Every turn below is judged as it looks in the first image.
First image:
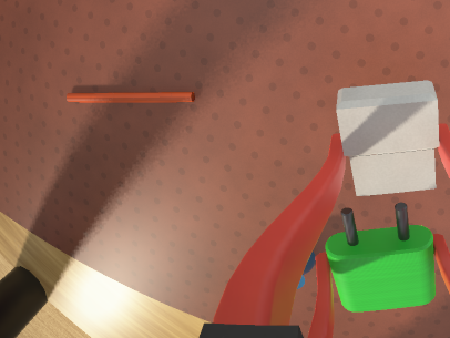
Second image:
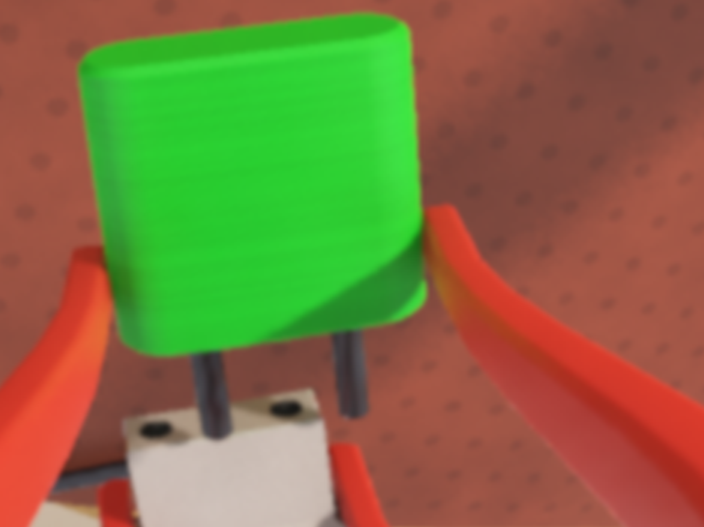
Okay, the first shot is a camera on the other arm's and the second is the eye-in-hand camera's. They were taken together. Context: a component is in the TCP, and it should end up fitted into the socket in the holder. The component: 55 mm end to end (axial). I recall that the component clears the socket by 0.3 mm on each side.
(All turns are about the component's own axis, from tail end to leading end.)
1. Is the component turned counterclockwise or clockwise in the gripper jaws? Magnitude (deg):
5° clockwise
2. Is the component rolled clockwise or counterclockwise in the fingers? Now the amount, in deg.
5° clockwise
